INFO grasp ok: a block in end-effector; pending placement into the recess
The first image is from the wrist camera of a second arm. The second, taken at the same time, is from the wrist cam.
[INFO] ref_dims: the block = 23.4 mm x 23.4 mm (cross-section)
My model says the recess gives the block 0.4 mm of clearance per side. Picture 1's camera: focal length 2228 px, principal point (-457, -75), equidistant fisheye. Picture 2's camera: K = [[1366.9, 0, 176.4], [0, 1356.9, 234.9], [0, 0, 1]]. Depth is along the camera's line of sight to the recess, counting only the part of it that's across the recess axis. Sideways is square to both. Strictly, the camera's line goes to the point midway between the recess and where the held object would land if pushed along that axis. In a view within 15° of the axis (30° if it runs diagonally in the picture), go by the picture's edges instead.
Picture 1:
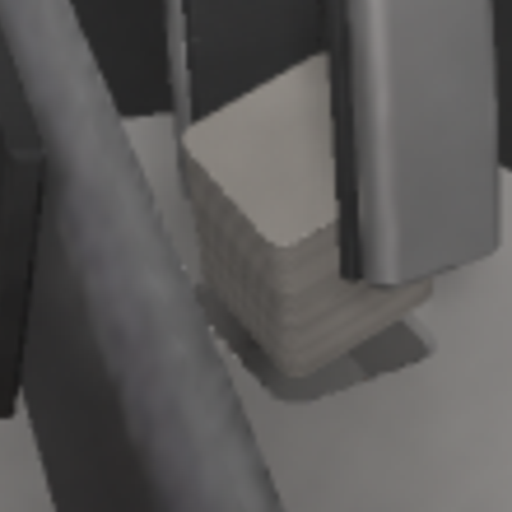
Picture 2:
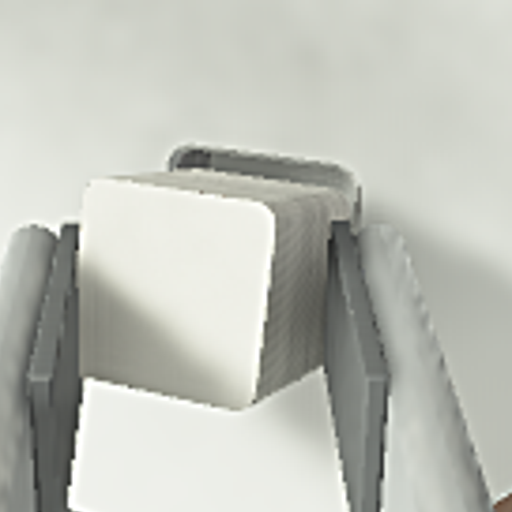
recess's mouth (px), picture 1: (312, 319)
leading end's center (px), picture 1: (316, 281)
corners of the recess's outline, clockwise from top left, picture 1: (188, 291), (336, 243), (437, 348), (285, 402)
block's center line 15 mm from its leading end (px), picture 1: (310, 208)
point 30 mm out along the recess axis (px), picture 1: (345, 134)
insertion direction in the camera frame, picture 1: [0.06, 0.86, 0.50]
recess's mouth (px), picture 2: (259, 246)
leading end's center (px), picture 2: (254, 267)
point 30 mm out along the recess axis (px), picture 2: (181, 348)
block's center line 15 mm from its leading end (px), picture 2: (208, 280)
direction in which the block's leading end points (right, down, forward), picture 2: [0.41, -0.08, 0.91]
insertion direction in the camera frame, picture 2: [0.35, -0.38, 0.86]
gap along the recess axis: 6 mm
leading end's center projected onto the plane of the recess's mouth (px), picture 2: (266, 250)
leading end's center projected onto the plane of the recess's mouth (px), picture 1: (310, 314)
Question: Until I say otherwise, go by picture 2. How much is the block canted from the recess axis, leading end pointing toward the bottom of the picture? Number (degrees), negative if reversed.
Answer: +17.0
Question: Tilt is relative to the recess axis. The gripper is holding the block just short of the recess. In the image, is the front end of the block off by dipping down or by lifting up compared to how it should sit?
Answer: down
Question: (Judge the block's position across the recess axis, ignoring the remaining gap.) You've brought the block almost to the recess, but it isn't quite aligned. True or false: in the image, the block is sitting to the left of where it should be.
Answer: False
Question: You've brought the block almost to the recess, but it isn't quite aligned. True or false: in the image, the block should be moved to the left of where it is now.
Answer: True
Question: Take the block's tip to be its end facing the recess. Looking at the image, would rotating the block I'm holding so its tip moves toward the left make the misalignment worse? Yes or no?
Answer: No
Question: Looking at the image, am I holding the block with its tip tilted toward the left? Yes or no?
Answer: No
